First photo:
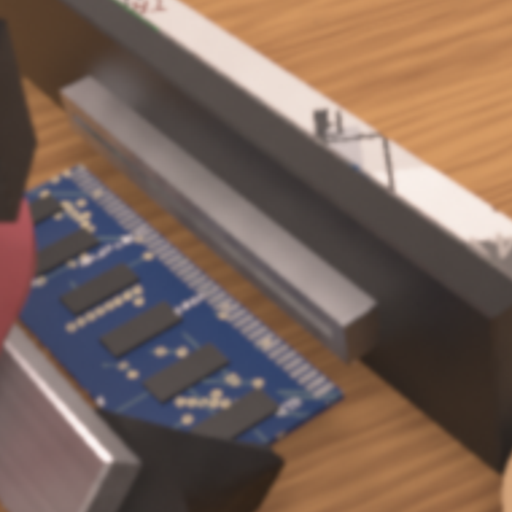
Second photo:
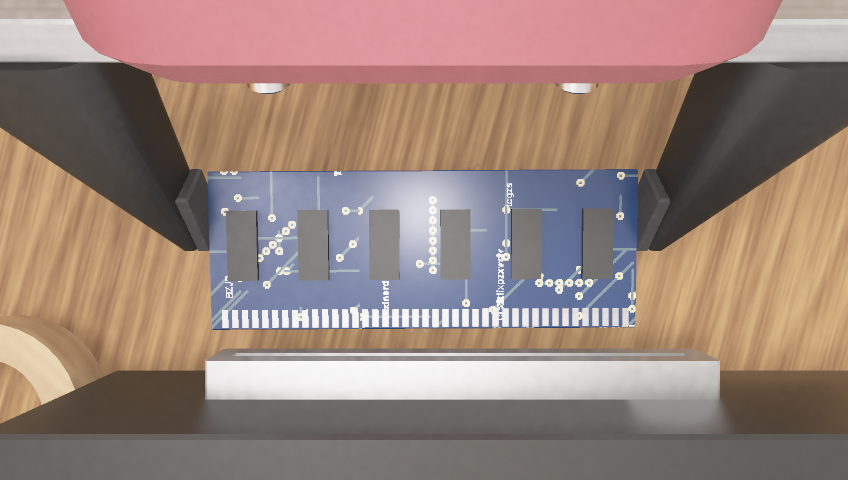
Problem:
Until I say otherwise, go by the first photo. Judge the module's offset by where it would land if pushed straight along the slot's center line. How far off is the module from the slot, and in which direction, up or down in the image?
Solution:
9.7 mm down
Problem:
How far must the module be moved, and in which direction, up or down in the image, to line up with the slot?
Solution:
9.7 mm up
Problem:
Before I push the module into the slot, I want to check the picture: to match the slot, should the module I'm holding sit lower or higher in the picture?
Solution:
higher
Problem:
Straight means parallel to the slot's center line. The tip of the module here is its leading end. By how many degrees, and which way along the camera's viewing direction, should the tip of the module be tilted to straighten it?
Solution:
1.7° toward the camera
